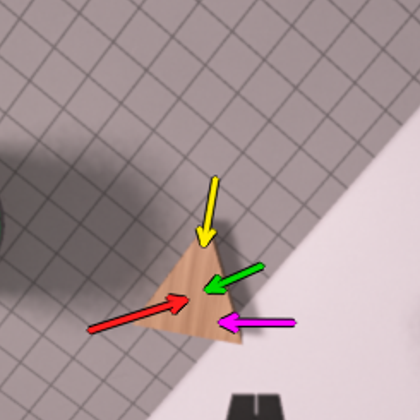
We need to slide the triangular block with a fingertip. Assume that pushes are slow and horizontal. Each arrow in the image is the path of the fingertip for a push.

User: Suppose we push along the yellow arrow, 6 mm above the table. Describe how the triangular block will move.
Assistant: It slides along with almost no turn.
